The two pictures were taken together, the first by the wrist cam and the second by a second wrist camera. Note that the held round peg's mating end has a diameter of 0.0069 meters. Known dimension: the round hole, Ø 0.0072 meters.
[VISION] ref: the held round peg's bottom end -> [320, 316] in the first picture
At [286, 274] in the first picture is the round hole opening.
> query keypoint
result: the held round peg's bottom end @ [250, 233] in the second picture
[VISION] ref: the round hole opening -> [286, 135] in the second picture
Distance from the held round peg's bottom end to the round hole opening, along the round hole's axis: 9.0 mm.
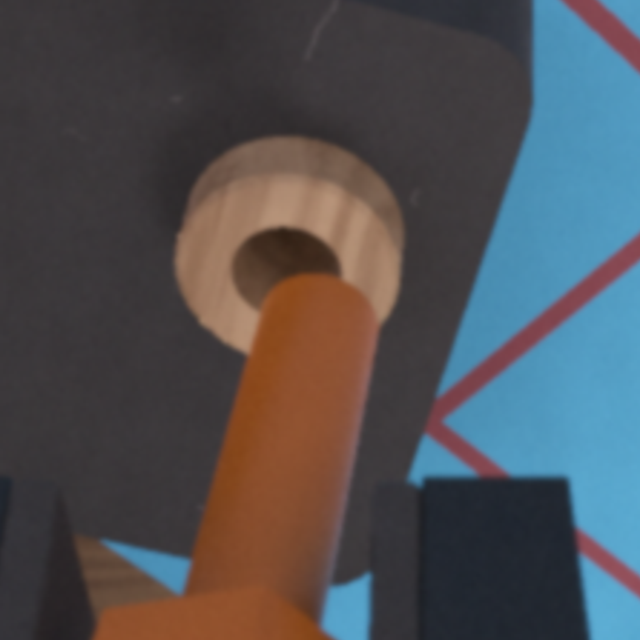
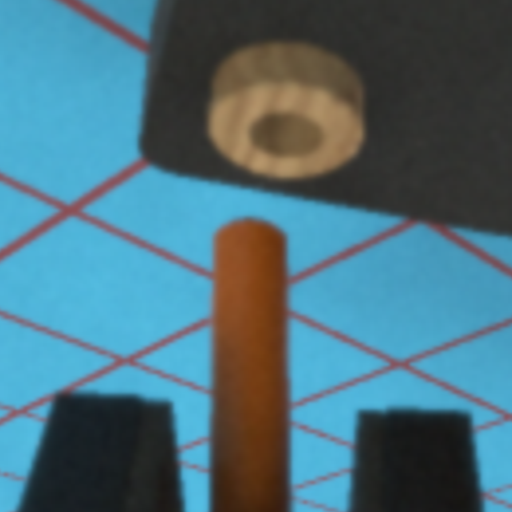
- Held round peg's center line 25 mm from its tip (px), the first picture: [253, 605]
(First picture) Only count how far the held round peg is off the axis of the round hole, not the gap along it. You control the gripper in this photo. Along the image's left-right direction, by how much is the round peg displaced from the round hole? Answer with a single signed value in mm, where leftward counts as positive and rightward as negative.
-2.5 mm
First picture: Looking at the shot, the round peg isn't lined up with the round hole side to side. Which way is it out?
Right
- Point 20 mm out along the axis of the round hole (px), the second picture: [279, 324]
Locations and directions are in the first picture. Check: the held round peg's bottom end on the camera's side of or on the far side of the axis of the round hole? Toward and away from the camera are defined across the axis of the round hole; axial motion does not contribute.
Camera's side
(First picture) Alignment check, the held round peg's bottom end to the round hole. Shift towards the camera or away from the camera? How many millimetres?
Away, 3.5 mm
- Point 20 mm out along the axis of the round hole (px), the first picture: [250, 470]
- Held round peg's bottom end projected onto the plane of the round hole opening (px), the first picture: [333, 235]
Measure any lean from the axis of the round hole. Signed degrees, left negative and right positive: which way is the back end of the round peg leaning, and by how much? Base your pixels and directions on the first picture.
-2°
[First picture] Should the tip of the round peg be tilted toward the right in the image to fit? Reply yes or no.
no
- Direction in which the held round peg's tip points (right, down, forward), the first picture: [0.08, -0.59, 0.80]
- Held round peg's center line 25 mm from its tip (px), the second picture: [250, 489]
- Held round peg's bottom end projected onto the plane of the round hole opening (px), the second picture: [254, 153]
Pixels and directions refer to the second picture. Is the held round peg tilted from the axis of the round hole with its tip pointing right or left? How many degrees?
Left, 2 degrees
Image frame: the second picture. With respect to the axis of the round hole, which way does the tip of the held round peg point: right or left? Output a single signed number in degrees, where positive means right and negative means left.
-2
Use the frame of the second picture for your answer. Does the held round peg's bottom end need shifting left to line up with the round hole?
No
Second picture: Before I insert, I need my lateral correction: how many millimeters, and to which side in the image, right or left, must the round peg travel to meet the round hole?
2.9 mm, right
